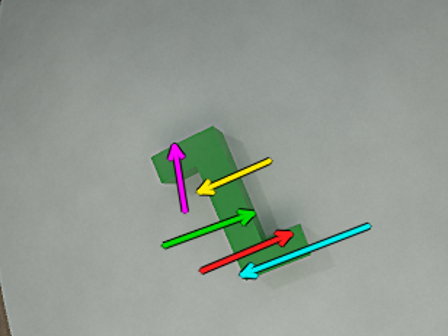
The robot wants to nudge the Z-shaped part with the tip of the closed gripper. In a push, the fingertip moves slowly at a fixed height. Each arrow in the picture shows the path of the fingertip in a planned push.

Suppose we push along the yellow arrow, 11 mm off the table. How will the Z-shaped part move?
It slides, and turns counterclockwise by about 35° (seen from above).
